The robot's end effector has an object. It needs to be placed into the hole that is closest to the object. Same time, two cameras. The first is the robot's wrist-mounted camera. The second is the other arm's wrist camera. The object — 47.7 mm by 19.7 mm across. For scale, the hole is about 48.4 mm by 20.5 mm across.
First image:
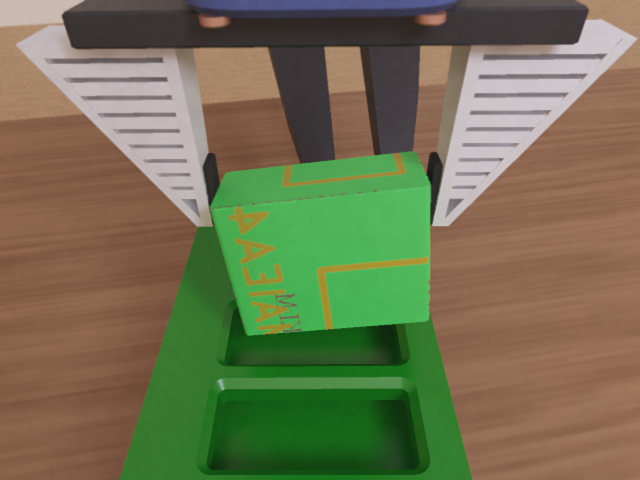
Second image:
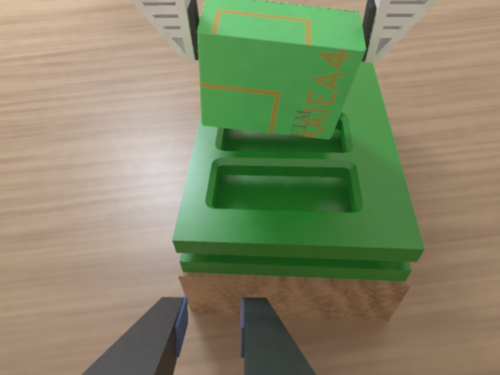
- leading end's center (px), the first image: (335, 303)
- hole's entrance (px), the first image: (313, 329)
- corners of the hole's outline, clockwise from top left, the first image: (232, 303), (393, 302), (403, 359), (222, 360)
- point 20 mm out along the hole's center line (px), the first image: (312, 279)
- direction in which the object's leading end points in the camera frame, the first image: [0.13, 0.83, 0.54]
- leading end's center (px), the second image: (267, 113)
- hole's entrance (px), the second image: (283, 130)
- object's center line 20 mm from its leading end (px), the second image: (274, 70)
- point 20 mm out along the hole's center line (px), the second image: (285, 87)
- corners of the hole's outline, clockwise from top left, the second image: (225, 113), (342, 114), (348, 149), (219, 147)
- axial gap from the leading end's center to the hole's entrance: 0.0094 m
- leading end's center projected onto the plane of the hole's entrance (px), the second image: (267, 132)
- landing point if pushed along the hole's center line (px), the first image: (334, 326)
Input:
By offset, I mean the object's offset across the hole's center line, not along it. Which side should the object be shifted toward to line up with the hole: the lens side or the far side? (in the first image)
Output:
the lens side
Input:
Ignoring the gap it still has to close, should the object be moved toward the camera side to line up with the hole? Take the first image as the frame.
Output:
Yes
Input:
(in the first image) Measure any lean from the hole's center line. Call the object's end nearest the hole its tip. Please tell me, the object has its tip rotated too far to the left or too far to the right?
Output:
Too far to the right.
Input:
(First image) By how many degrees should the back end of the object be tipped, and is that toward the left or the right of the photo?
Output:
7°, toward the right.
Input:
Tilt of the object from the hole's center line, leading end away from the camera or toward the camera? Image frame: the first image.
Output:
toward
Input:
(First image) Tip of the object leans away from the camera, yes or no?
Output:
No
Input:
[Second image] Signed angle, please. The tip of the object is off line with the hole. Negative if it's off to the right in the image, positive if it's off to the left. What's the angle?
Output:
7°
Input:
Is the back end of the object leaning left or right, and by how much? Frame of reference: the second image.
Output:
Right, 7°
